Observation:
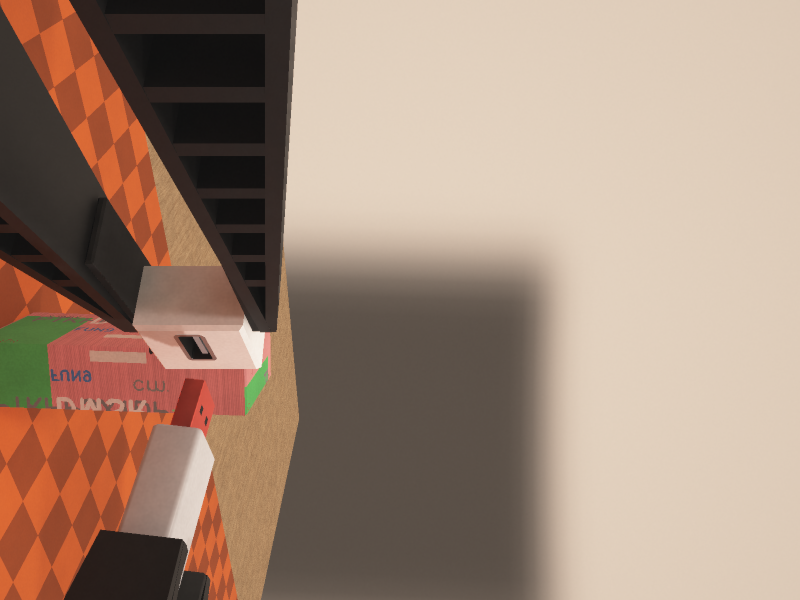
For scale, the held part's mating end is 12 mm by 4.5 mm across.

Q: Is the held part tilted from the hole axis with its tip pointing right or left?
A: right
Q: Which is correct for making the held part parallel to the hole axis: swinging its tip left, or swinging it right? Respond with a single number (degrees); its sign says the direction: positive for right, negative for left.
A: -8
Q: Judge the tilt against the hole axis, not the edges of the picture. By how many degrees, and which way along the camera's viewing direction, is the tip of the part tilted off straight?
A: 6° away from the camera
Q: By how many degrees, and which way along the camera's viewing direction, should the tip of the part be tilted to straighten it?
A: 6° toward the camera
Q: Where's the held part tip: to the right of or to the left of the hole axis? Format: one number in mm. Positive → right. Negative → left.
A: 2
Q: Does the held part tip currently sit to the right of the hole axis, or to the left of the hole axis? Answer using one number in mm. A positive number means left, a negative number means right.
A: -2
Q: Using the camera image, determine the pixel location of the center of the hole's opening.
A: (195, 348)
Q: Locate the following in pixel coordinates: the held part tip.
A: (200, 391)
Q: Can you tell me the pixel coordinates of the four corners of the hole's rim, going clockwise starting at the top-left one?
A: (177, 336), (200, 336), (213, 358), (191, 358)
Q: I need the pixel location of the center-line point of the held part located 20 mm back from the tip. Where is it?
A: (174, 476)
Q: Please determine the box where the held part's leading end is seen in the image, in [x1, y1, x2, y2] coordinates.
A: [185, 377, 215, 405]
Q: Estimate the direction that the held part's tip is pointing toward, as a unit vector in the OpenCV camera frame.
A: [0.11, -0.80, 0.59]
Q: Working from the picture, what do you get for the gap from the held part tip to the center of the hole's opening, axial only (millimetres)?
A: 11
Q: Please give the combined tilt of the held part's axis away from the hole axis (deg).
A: 10
